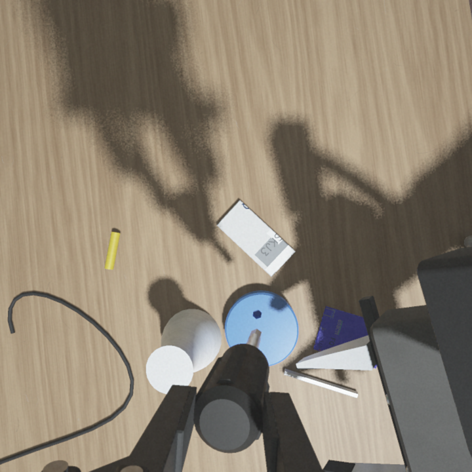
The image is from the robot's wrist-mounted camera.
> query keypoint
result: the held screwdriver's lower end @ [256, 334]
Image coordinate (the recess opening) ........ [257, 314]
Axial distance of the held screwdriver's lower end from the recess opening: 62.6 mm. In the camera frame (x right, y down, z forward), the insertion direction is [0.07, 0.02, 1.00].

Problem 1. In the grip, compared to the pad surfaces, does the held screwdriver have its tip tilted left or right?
right
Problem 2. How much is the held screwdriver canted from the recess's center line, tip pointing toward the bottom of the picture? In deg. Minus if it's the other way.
-2.6
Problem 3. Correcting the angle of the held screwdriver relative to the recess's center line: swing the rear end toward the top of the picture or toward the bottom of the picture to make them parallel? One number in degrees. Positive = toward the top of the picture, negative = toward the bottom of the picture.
2.6
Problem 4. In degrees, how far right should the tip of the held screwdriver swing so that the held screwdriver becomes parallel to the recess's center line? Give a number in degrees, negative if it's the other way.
-5.5
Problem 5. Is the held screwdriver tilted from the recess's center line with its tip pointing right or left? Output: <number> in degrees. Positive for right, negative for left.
5.5
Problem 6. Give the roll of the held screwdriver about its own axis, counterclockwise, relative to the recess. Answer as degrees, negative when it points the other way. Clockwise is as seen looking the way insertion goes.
6.5
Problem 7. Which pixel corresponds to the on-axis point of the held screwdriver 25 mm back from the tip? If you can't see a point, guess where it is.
[251, 349]
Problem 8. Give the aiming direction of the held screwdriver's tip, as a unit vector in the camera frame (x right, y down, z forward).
[0.17, -0.02, 0.99]
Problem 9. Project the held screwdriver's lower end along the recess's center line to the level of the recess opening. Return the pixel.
[257, 312]
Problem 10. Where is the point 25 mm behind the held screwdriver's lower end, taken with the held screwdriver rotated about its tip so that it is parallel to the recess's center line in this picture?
[255, 347]
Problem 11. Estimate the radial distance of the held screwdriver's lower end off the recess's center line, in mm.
1.4
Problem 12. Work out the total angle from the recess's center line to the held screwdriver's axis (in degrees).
6.1
